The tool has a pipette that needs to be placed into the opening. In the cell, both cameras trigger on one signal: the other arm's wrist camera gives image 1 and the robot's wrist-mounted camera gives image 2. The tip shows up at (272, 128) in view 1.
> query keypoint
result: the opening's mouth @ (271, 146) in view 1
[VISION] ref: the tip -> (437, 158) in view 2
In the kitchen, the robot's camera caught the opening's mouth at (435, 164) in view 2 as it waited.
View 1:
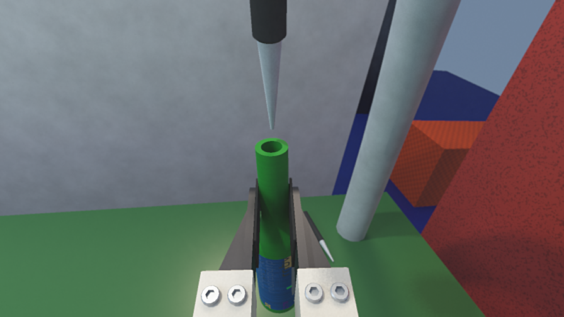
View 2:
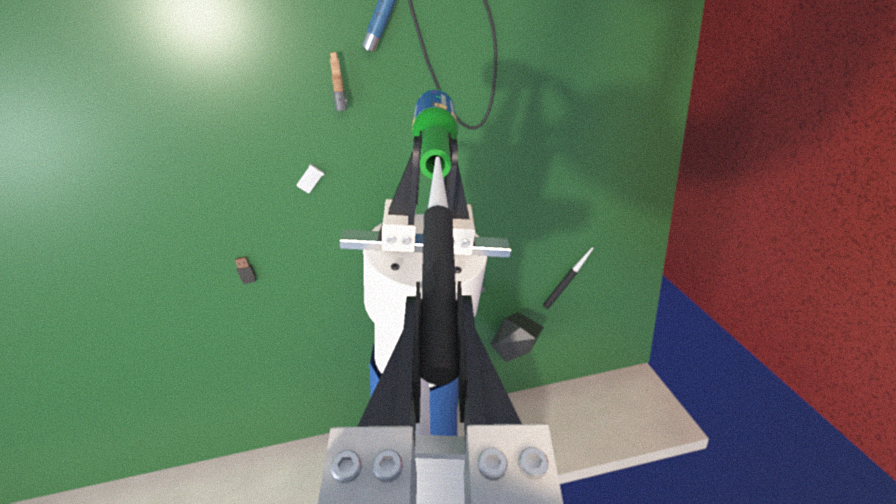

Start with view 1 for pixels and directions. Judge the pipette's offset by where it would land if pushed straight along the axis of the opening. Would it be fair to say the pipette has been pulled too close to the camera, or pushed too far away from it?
pushed
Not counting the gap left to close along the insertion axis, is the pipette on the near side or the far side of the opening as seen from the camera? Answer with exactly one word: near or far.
far
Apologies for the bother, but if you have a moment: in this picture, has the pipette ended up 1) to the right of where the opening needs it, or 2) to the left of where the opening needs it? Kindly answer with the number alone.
1
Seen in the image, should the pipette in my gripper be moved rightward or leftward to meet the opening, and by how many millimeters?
Leftward, 0.7 mm
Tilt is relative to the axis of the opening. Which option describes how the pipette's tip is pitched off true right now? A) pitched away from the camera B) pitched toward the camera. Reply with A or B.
A
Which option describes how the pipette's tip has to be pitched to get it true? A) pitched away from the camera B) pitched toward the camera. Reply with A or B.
B
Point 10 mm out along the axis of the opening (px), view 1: (270, 125)
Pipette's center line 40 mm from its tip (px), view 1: (269, 32)
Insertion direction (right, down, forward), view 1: [0.02, 0.82, 0.58]
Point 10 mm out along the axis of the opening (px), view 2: (435, 172)
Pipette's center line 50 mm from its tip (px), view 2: (438, 236)
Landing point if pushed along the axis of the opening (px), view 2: (437, 154)
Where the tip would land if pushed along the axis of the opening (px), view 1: (273, 140)
